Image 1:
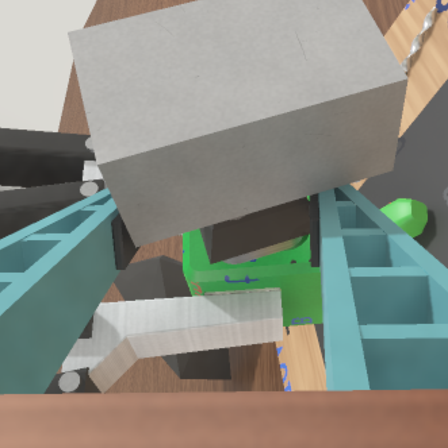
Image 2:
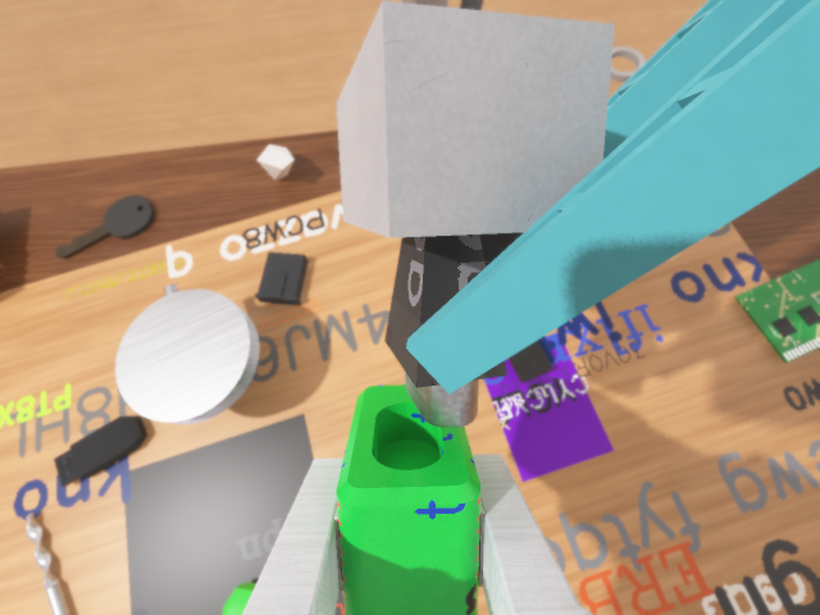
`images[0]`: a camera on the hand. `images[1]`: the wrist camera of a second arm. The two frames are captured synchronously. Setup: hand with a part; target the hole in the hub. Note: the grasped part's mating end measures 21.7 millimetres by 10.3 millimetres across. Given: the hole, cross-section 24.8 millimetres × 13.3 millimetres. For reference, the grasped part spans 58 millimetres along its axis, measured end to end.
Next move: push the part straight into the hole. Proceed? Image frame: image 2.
Not yet. Turn the part 14 degrees clockwise, as seen from its rear end. Shift the part 6.2 mm left. Then guide it straight in.
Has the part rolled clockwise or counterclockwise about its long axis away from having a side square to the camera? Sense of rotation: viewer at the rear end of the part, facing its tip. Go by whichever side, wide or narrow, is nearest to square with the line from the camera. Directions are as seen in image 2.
counterclockwise
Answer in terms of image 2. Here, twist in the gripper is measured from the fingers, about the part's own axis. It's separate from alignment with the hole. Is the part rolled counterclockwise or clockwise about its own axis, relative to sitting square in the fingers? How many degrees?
19 degrees counterclockwise
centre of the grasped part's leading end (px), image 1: [258, 238]
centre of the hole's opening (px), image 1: [259, 228]
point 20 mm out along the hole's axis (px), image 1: [252, 181]
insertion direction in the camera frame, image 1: [0.02, 0.54, 0.84]
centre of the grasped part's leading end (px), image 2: [438, 401]
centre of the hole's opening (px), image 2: [407, 431]
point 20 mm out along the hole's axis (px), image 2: [405, 335]
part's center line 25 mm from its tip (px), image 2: [438, 274]
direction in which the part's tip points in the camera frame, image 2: [0.02, 0.97, 0.24]
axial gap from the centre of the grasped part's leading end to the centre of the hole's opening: 6.4 mm
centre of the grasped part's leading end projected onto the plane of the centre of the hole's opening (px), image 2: [439, 430]
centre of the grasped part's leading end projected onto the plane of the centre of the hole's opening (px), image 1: [260, 251]
